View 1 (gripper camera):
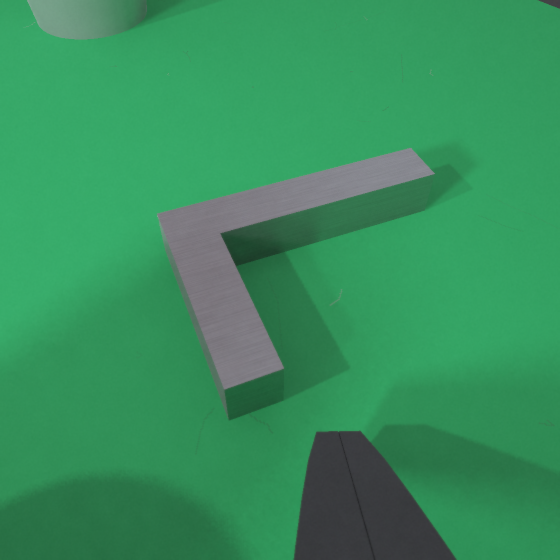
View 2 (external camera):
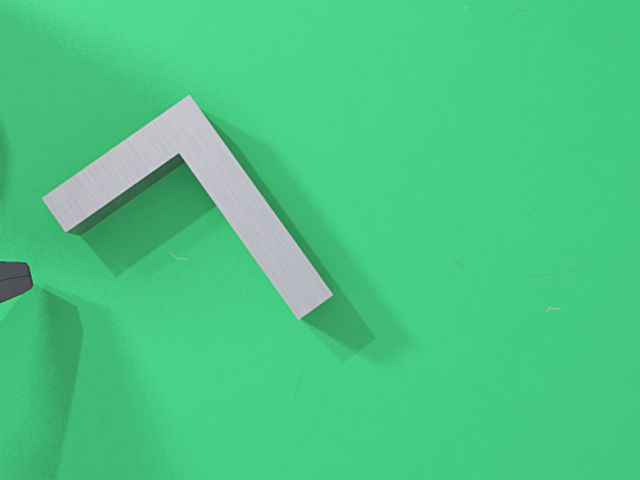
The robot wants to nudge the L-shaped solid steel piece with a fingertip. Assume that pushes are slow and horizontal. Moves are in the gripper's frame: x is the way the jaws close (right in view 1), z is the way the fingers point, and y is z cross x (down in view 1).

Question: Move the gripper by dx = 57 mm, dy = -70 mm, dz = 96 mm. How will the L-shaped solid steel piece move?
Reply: It slides along with almost no turn.

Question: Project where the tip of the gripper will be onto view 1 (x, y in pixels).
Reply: (454, 160)

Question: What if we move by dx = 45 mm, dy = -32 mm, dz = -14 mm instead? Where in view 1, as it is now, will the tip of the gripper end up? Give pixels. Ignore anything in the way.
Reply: (556, 356)

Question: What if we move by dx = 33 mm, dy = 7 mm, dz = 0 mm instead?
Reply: (465, 478)

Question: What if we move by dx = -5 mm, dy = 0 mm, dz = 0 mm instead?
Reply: (318, 455)
